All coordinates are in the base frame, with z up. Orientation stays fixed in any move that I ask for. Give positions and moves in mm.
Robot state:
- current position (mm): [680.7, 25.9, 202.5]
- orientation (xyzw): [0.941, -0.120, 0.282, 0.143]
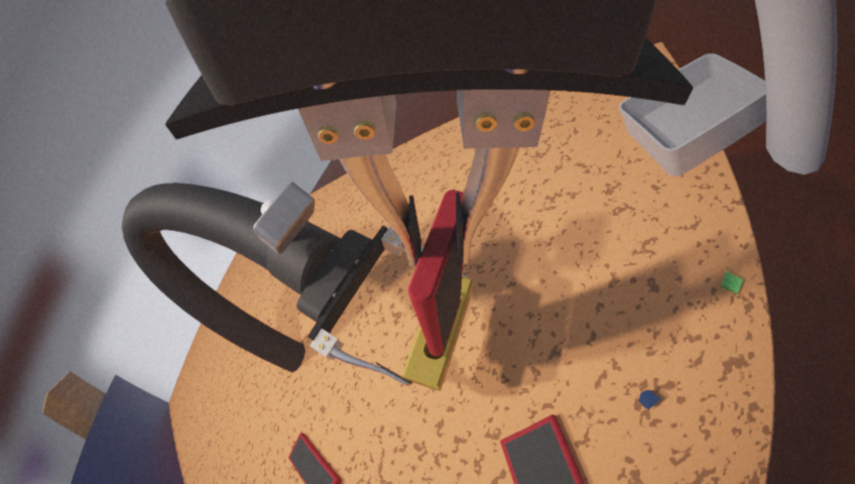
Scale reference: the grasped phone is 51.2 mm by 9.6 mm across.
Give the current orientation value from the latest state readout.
[0.941, -0.120, 0.282, 0.143]
